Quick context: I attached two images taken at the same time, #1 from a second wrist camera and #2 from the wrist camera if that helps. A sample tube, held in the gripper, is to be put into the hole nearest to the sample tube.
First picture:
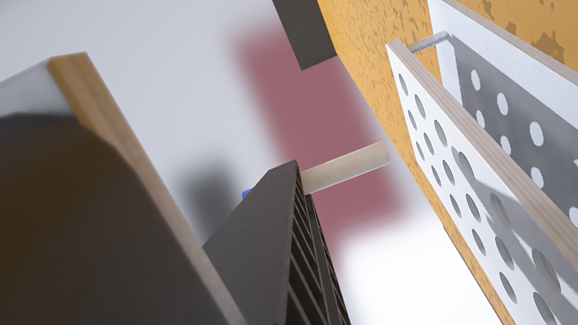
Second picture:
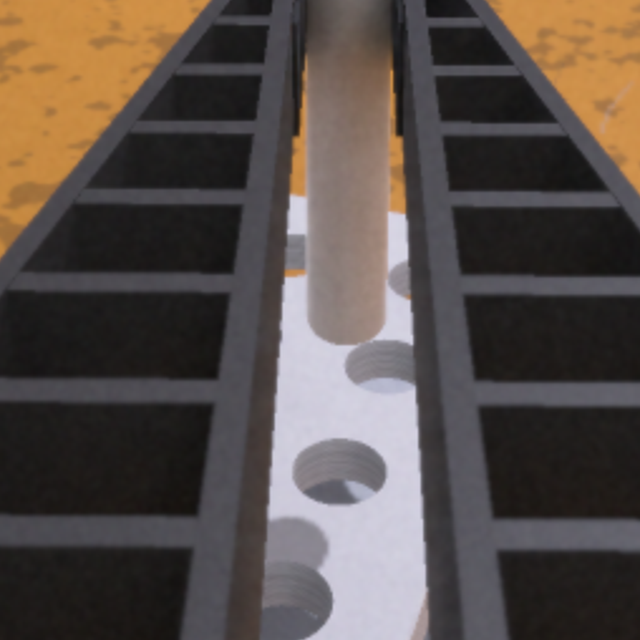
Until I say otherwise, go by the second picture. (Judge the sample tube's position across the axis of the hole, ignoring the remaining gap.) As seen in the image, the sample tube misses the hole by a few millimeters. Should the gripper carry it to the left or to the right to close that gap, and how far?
To the left, 0.8 mm

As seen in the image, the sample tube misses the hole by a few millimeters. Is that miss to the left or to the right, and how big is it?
To the right, 0.8 mm
